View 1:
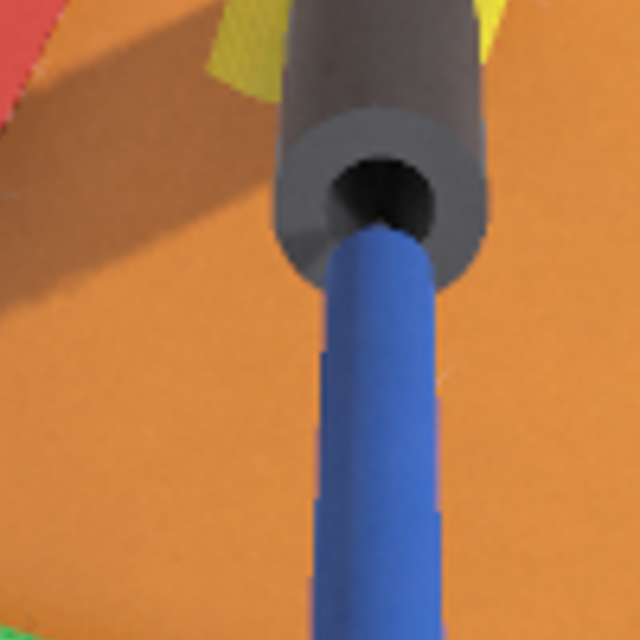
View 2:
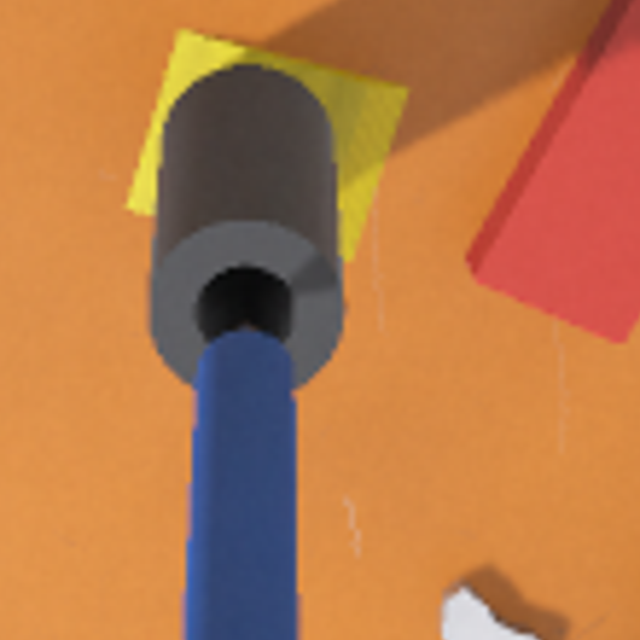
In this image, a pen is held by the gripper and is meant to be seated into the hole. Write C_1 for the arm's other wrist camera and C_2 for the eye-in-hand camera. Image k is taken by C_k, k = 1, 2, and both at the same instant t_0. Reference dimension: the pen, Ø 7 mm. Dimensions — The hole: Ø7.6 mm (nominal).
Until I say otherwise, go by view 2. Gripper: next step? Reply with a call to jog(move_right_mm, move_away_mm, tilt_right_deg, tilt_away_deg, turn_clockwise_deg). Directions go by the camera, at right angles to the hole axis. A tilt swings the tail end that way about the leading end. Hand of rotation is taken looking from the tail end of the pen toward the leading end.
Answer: jog(0.0, 0.1, 0, 0, 0)
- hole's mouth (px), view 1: (380, 209)
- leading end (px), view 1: (379, 225)
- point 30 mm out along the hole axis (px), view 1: (377, 401)
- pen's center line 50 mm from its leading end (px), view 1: (376, 580)
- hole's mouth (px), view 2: (246, 312)
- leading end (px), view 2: (246, 326)
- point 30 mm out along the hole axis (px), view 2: (244, 488)
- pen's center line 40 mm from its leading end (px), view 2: (241, 579)
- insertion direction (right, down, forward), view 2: [-0.06, -0.41, 0.91]
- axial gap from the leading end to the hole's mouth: 2.7 mm
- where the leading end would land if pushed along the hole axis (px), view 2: (246, 311)
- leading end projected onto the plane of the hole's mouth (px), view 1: (379, 209)
